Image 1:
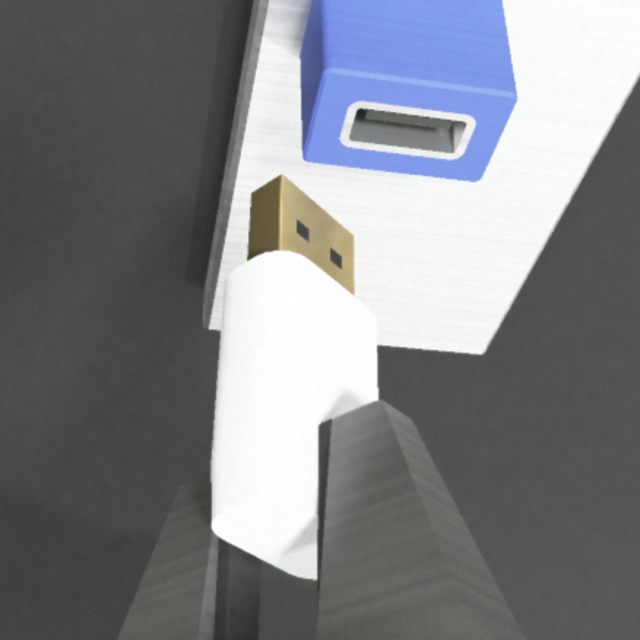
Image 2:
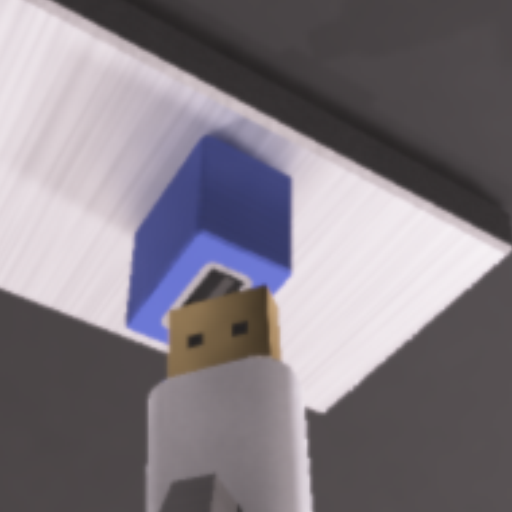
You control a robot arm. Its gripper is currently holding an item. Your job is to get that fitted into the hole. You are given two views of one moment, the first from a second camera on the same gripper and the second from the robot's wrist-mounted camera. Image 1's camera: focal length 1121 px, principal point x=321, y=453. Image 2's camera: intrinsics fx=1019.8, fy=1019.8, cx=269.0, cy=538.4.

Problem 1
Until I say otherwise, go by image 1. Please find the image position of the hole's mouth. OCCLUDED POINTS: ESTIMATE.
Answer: x=407, y=131
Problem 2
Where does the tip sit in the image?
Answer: x=303, y=214
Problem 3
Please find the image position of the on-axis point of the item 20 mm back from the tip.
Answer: x=300, y=365
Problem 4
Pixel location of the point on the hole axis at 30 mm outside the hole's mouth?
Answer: x=427, y=356
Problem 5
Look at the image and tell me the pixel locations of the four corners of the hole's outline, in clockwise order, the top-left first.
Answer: x=357, y=107, x=468, y=121, x=454, y=153, x=347, y=140
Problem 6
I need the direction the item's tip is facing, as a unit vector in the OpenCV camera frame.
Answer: [0.01, -0.85, 0.53]
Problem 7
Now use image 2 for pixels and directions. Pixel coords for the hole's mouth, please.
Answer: x=205, y=302
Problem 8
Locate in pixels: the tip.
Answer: x=223, y=308
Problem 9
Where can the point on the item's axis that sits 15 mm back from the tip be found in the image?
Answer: x=226, y=414
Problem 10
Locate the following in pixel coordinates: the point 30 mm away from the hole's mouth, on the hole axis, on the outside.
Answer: x=193, y=502
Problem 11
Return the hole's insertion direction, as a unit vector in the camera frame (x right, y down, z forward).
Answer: [0.02, -0.88, 0.48]
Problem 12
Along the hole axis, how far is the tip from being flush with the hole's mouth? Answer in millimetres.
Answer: 10.7 mm
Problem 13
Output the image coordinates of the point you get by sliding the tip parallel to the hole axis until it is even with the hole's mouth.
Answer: x=226, y=239
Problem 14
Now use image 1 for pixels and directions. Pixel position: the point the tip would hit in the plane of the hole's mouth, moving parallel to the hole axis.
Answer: x=302, y=140
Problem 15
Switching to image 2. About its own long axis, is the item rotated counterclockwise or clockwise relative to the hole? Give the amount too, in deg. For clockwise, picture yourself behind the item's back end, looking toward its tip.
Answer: clockwise, 39°
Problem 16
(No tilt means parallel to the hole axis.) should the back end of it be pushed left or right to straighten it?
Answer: left
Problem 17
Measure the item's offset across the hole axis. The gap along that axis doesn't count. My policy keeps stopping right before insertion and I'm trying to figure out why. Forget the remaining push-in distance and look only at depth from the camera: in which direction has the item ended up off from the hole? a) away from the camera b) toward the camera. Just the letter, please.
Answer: b
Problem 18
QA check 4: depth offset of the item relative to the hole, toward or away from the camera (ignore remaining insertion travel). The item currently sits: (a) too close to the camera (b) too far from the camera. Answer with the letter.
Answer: a
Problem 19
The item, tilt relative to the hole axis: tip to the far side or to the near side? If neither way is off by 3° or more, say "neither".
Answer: neither
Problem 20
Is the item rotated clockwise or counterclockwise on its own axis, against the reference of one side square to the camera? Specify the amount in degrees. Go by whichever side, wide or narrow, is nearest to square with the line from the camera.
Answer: counterclockwise, 20°
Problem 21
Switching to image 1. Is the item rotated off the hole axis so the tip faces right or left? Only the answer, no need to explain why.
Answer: right
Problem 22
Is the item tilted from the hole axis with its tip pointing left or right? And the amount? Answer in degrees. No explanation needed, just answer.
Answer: right, 2°
